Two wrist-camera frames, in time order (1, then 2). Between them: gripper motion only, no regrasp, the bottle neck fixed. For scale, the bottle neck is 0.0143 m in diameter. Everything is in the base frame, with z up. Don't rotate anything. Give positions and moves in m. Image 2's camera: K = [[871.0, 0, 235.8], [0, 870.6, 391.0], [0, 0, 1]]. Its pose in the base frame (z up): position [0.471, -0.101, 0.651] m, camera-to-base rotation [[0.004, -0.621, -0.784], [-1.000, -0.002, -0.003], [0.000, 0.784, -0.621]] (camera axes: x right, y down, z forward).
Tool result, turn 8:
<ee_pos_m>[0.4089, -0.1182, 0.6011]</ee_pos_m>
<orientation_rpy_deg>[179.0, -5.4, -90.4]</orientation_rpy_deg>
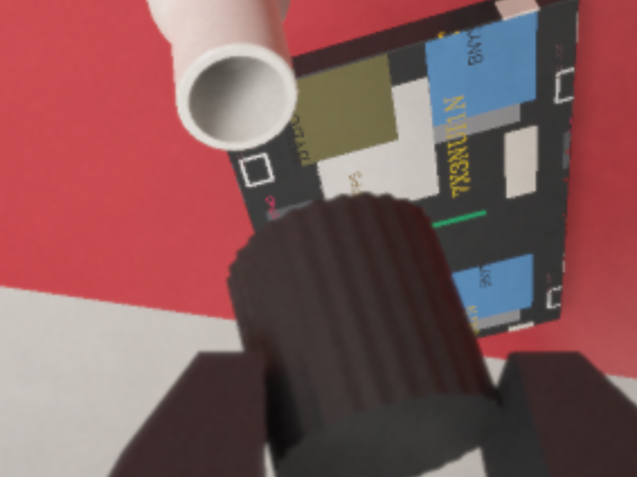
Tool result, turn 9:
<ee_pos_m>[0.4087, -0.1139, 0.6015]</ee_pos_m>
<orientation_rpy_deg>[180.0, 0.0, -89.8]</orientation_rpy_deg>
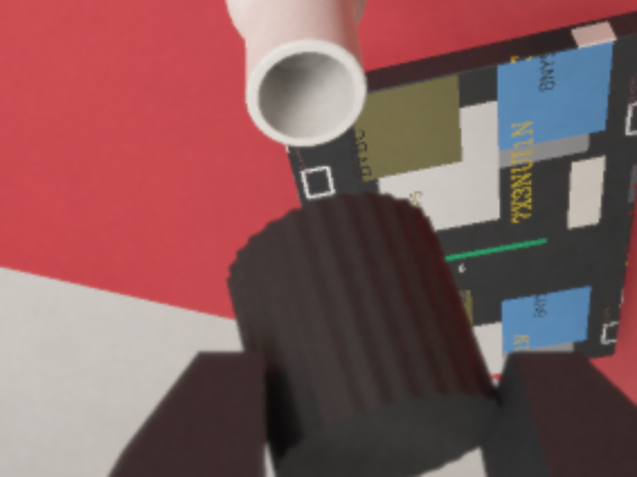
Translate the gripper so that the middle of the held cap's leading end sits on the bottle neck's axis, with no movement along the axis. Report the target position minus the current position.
[0.0006, 0.0010, 0.0000]
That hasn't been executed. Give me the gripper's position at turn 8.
[0.4089, -0.1182, 0.6011]
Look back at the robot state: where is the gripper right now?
[0.4087, -0.1139, 0.6015]
